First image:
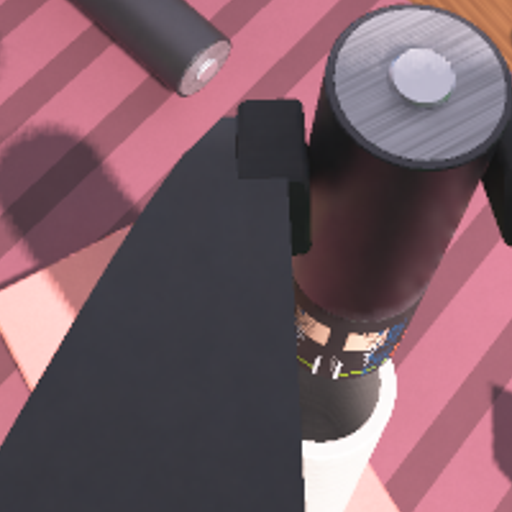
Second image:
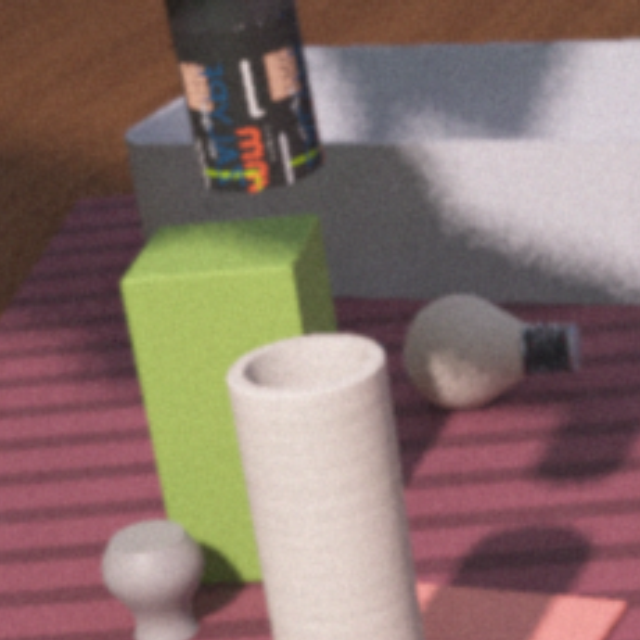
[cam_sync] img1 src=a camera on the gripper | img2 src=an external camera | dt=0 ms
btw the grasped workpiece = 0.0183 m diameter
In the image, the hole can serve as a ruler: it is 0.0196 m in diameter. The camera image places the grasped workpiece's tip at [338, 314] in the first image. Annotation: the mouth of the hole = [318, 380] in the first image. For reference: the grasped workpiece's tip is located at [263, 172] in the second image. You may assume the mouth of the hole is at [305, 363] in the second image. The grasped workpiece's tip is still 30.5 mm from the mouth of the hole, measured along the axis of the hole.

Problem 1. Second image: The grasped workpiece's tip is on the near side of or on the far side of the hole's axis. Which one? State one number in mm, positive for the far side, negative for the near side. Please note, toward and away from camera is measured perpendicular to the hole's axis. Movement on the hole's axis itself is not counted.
-0.1

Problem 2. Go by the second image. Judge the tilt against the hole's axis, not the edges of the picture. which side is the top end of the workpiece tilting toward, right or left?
left

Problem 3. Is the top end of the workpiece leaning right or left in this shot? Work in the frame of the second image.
Left.

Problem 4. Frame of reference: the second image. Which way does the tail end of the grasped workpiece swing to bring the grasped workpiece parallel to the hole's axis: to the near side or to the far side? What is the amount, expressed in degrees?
1.0 degrees to the far side

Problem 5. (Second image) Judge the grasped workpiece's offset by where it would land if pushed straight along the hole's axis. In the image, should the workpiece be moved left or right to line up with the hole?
Right

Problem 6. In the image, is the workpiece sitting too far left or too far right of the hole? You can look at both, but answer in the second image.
Left

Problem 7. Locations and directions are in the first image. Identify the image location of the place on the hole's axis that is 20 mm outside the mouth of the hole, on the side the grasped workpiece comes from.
[333, 333]

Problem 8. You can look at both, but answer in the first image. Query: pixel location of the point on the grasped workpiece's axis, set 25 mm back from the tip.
[363, 244]

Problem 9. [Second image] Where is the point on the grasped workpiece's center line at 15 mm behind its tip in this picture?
[243, 71]

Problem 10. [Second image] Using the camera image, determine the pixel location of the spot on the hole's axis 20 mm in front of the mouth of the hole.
[285, 238]

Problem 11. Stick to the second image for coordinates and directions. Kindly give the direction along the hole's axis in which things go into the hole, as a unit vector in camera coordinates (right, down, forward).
[0.13, 0.87, 0.48]

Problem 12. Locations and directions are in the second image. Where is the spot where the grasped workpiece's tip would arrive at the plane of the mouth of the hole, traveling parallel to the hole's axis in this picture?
[295, 365]

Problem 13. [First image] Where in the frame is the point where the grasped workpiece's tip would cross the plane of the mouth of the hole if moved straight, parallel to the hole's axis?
[314, 388]
